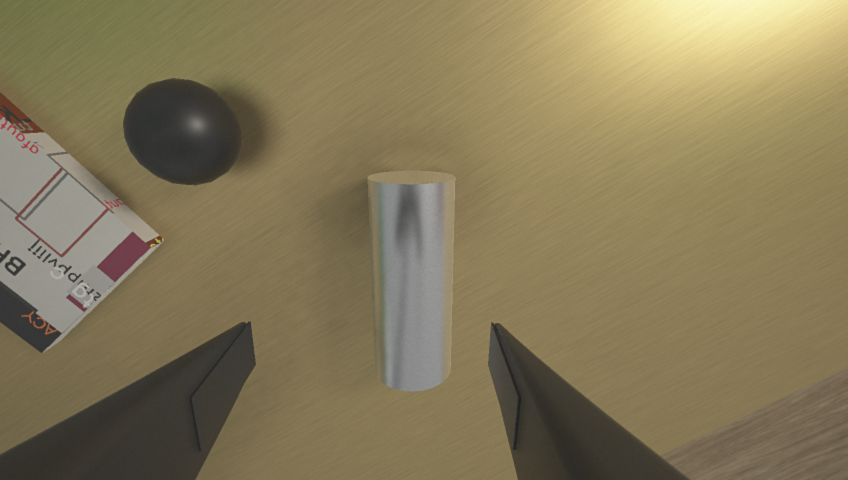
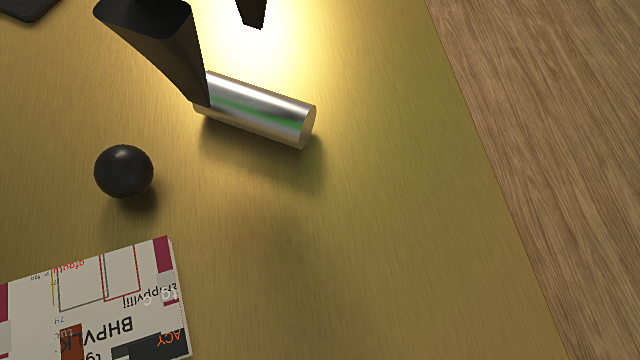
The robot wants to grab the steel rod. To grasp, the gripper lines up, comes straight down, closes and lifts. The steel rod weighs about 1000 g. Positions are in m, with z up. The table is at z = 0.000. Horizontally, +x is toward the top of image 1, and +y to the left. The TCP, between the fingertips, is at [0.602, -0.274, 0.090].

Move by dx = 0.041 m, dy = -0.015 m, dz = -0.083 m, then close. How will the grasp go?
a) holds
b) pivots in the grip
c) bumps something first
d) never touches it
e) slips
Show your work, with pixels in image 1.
Open fingertips: [336, 178] and [494, 180]
Their height above the table: 0.007 m
Way in: clear.
The fingers overlap it by 0.033 m from their tips.
Width at the pads: 0.040 m
Once gripped, the pads press on it head-on.
Weight: about 1000 g
Center of mass: [412, 278], 0.048 m horizontally from the middle of where it's gripped
That's more twist than the pads can resist.
Answer: b
